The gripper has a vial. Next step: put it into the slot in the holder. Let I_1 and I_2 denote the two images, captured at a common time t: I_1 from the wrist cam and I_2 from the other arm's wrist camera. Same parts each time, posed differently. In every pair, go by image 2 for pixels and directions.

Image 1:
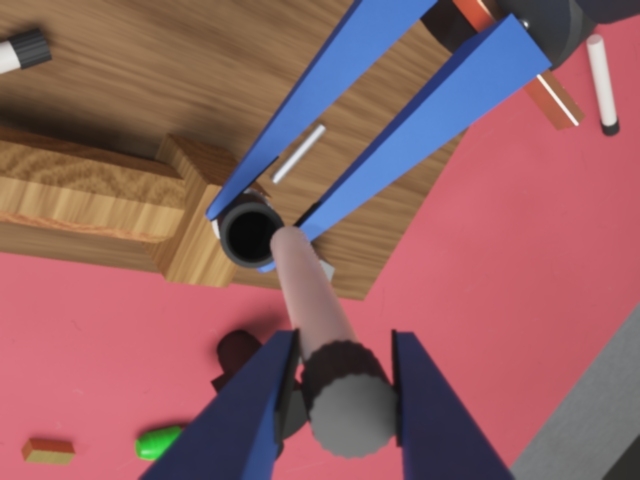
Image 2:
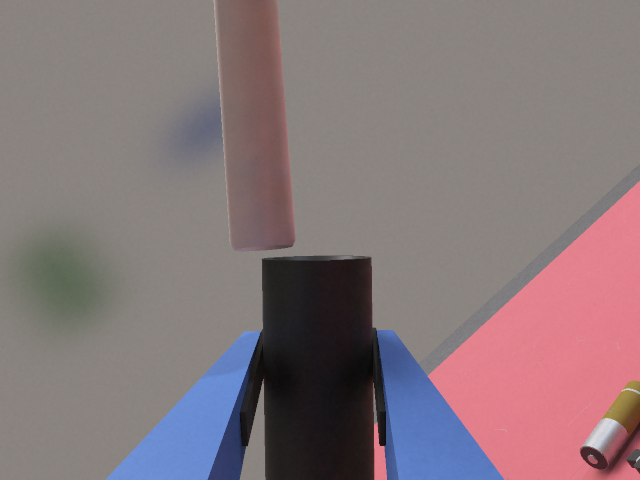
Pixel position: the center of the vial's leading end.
(263, 248)
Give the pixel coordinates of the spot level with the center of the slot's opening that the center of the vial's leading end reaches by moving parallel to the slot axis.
(263, 260)

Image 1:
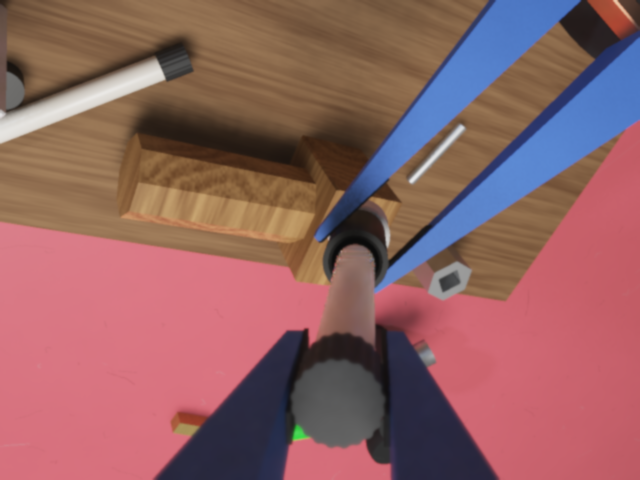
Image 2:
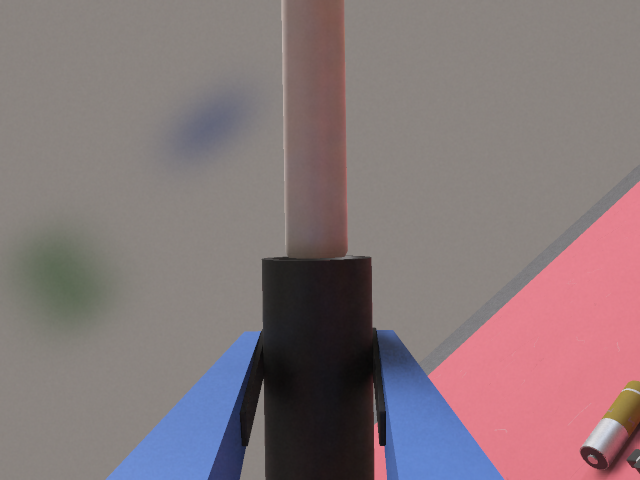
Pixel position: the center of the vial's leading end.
(316, 257)
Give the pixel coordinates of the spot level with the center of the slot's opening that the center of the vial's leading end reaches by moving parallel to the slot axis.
(316, 257)

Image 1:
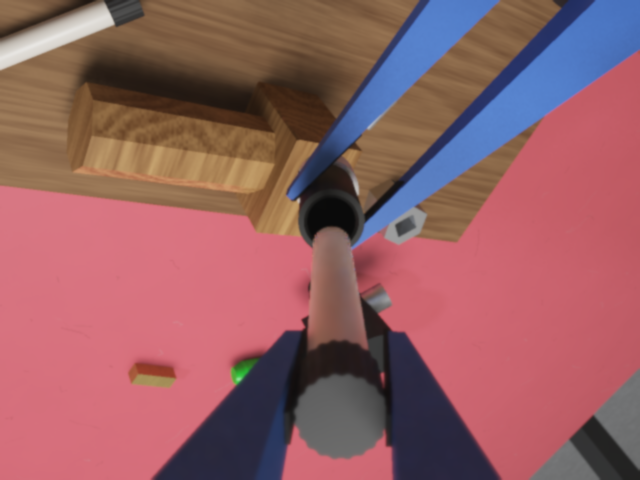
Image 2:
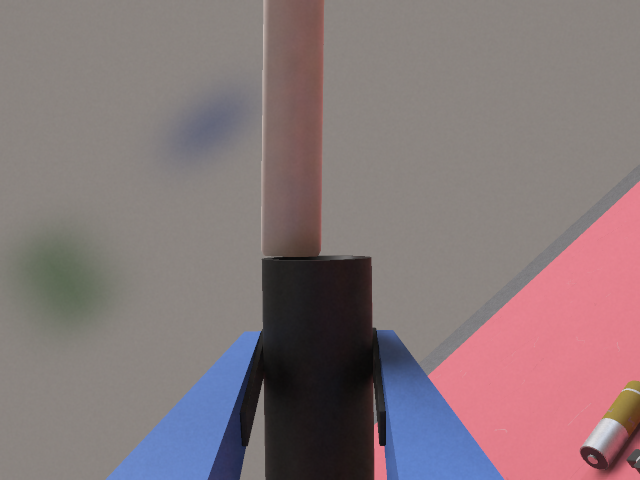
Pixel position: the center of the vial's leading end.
(290, 255)
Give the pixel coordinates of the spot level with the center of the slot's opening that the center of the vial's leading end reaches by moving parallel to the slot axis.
(290, 257)
